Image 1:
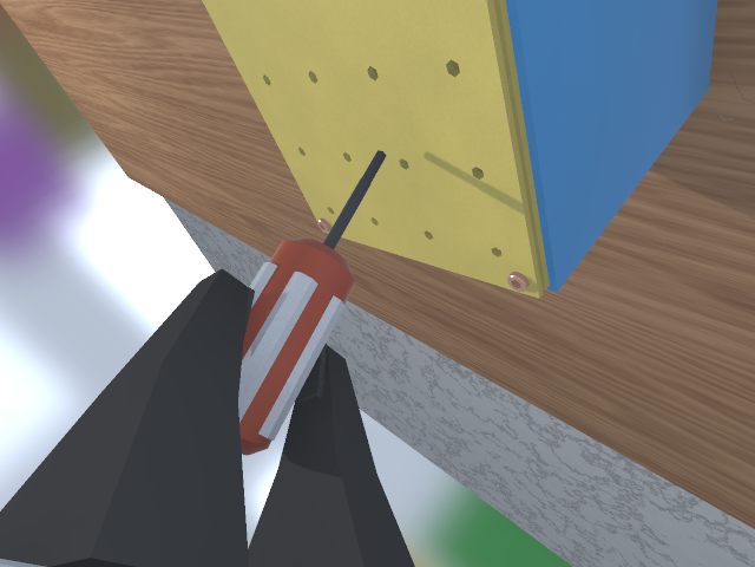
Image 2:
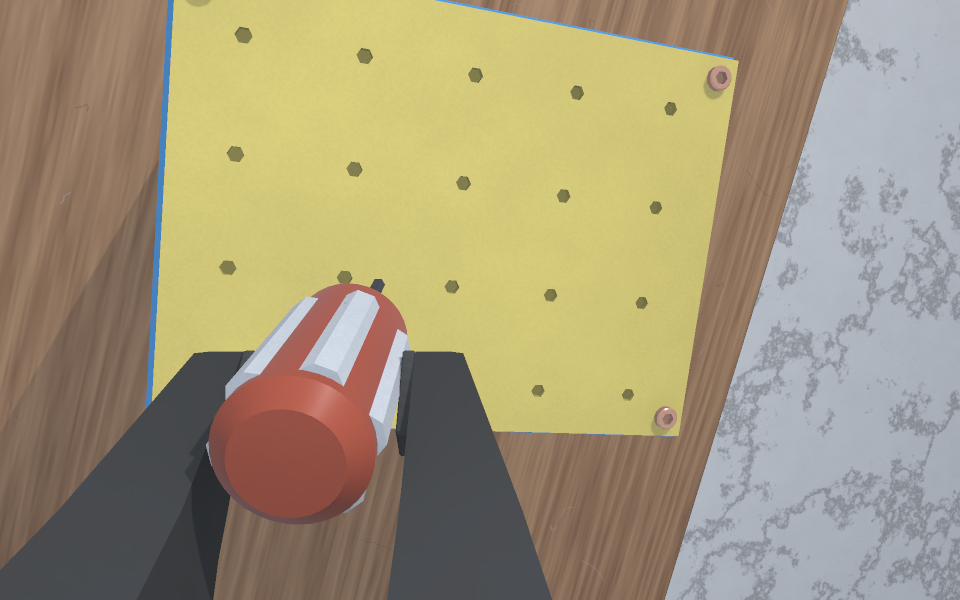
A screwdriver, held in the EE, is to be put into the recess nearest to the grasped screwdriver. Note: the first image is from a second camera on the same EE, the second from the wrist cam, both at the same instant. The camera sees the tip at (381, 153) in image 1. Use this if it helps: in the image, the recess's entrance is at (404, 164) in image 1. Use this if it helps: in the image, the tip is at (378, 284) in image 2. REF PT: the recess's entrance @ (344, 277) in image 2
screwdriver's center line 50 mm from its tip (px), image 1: (292, 309)
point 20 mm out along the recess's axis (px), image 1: (358, 204)
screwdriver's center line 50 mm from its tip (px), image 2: (337, 364)
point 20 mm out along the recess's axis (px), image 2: (352, 289)
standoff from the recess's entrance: 6.5 mm
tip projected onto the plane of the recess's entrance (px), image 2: (375, 280)
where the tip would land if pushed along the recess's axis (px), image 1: (396, 141)
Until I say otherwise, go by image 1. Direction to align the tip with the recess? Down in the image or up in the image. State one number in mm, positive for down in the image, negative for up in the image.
6.2
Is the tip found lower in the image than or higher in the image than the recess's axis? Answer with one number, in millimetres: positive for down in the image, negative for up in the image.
-6.2
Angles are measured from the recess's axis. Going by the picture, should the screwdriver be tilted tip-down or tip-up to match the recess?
tip-down
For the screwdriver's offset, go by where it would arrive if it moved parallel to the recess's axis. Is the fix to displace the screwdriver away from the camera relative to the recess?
Yes
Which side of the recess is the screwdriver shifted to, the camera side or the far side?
The camera side, 3.8 mm.
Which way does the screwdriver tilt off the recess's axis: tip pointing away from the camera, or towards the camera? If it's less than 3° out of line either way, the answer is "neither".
neither
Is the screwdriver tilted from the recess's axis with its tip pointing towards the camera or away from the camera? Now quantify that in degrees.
away, 1°
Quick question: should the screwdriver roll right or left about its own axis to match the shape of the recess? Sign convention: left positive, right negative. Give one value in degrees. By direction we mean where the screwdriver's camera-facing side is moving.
-8
